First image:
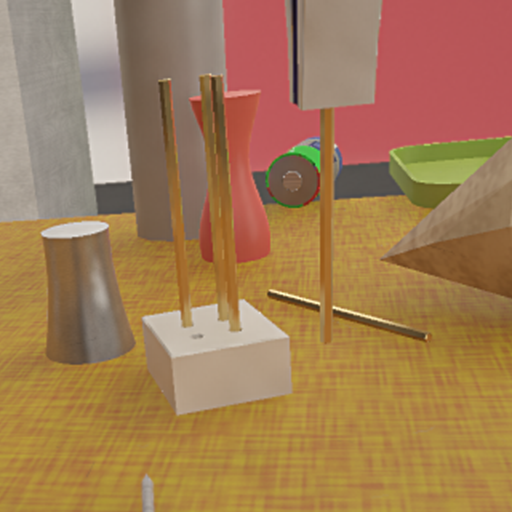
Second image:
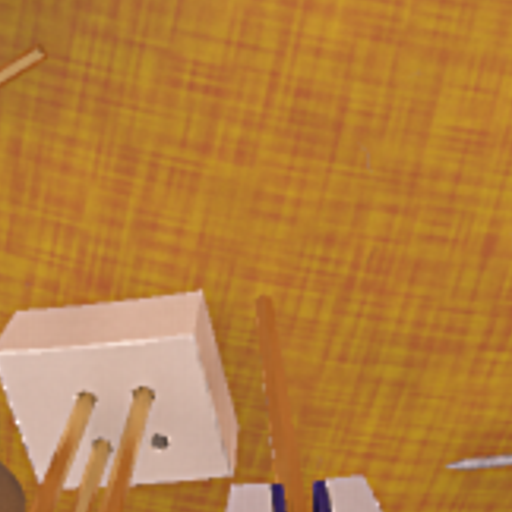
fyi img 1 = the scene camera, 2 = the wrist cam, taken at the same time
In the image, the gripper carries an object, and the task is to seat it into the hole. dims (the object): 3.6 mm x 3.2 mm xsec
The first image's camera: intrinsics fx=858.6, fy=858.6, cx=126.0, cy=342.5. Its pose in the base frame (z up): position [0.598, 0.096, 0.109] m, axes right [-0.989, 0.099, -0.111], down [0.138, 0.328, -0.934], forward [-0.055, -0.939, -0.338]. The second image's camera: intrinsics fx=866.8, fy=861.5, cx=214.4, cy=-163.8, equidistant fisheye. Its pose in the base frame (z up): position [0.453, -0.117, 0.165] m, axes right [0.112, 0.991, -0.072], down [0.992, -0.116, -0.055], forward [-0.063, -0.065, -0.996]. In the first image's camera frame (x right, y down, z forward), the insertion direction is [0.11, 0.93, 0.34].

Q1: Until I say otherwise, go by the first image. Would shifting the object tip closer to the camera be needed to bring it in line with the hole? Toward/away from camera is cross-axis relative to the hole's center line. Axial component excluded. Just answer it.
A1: no
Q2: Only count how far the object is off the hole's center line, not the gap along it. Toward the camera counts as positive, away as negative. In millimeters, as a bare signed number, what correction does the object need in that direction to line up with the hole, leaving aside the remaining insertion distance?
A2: -16
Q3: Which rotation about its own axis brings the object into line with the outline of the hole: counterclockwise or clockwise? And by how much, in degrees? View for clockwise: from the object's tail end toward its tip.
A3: Can't tell exactly from this view: probably between 7 degrees clockwise and 33 degrees counterclockwise. I'd look again from closer, or from another side.
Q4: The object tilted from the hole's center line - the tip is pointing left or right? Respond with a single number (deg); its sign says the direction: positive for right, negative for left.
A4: -2
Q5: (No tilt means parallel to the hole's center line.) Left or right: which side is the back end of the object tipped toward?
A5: Right
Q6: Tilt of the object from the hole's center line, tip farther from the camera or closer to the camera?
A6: farther
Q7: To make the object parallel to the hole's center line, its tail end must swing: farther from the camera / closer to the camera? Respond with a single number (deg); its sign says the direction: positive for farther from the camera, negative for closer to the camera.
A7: 4
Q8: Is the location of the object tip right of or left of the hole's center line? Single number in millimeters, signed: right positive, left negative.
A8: 38
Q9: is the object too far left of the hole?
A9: no
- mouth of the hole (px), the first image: x=197, y=336
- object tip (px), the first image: x=326, y=341
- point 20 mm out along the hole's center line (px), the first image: x=191, y=274
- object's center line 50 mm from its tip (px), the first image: x=326, y=167
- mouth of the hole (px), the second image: x=158, y=442
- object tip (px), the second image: x=263, y=302
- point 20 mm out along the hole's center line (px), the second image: x=144, y=503
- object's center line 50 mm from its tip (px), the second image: x=286, y=463
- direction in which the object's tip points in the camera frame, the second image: [-0.01, 0.08, 1.00]
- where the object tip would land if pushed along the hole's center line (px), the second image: x=263, y=298
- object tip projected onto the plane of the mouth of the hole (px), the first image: x=326, y=347
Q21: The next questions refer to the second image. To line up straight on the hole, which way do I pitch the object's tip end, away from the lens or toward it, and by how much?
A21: Toward the lens, 2°
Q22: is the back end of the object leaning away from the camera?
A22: no
